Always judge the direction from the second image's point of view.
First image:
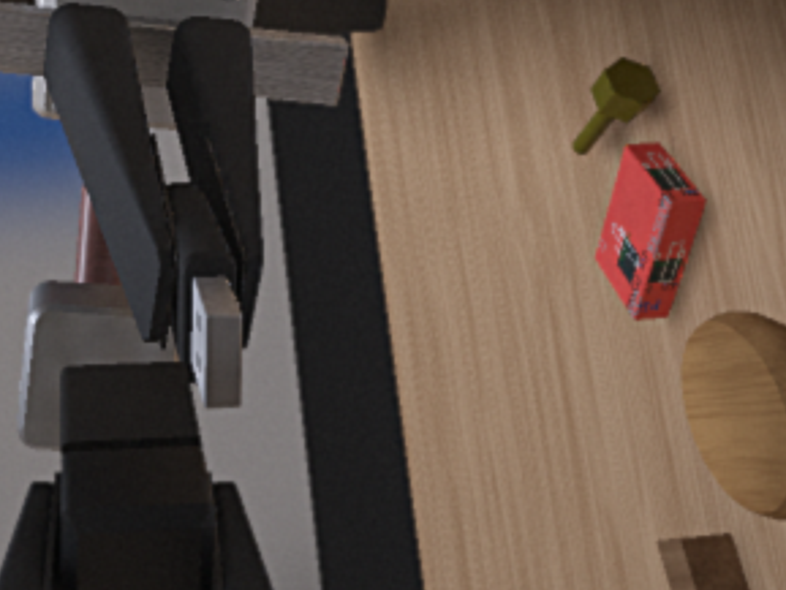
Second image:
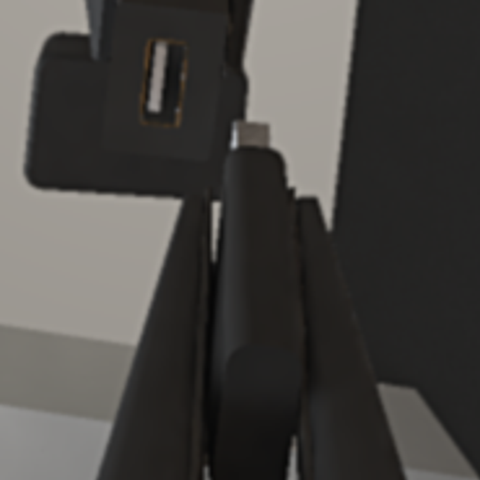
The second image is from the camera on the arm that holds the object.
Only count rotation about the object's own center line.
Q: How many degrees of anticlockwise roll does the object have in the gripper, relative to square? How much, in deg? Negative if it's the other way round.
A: -6.9
